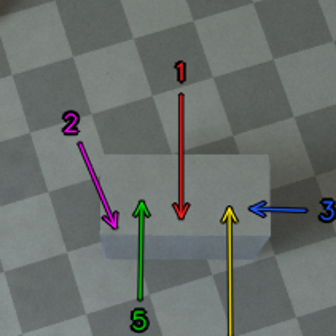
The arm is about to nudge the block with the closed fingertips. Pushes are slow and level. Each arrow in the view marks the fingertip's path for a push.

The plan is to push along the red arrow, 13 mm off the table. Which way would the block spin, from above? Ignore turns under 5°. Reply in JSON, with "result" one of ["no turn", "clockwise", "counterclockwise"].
{"result": "no turn"}
